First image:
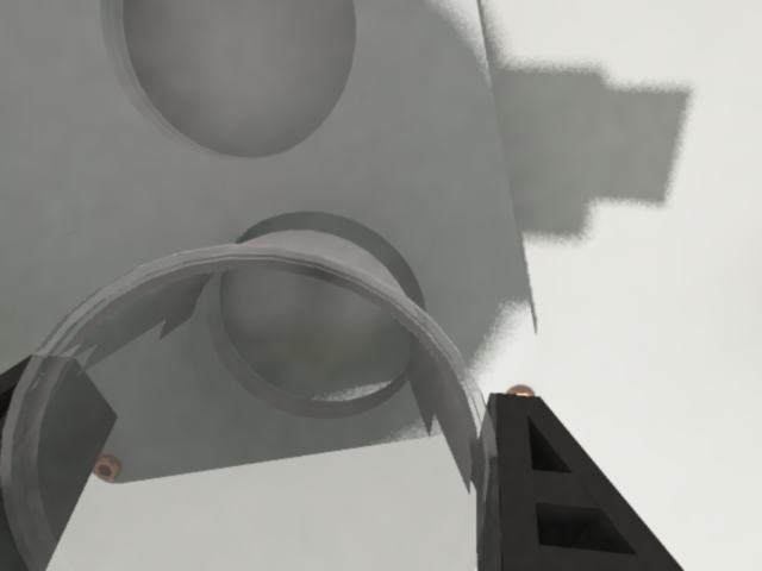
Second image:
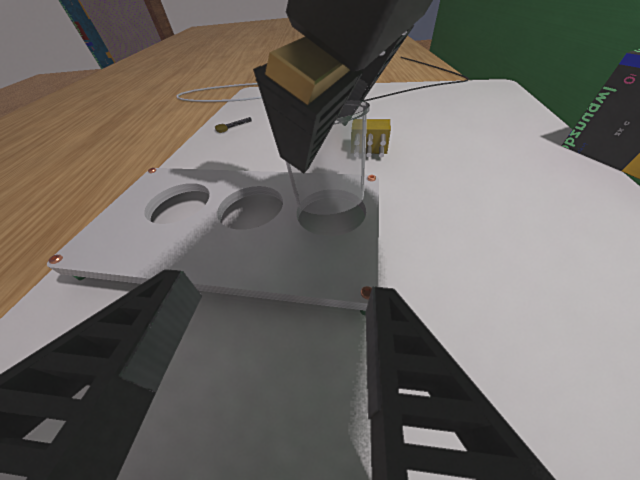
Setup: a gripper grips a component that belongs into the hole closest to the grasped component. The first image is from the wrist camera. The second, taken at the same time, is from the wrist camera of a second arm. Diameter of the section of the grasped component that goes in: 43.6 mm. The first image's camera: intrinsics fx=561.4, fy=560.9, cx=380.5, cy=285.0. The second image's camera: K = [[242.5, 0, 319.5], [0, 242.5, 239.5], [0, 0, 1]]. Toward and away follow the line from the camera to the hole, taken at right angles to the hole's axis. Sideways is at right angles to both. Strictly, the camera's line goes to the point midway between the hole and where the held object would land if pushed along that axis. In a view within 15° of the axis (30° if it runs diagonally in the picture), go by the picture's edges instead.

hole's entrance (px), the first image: (314, 321)
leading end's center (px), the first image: (301, 344)
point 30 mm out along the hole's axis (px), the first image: (275, 394)
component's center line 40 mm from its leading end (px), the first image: (269, 445)
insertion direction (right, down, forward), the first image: [0.10, -0.33, 0.94]
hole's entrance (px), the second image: (331, 210)
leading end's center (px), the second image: (329, 196)
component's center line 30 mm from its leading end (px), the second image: (324, 149)
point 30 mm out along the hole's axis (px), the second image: (329, 172)
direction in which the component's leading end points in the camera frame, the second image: [0.13, 0.78, 0.61]
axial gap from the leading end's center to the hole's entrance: 12 mm
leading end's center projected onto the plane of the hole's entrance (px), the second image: (330, 210)
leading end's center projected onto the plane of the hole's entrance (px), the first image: (314, 319)

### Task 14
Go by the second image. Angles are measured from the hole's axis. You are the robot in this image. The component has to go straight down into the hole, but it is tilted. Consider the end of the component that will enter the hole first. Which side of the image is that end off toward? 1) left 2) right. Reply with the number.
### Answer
2

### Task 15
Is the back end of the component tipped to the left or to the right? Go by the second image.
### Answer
left

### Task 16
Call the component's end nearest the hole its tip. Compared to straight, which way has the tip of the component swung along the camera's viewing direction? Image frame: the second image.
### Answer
Toward the camera

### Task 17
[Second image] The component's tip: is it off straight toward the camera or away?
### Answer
Toward, by 10°.
